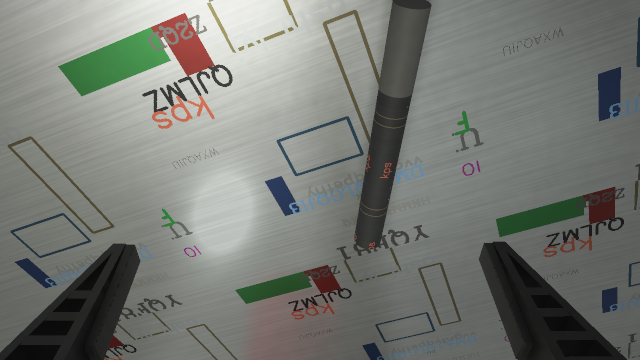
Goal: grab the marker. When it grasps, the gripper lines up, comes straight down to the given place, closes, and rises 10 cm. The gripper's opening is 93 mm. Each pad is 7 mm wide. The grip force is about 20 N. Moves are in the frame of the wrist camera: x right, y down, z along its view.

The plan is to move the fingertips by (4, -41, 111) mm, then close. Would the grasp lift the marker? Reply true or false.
true
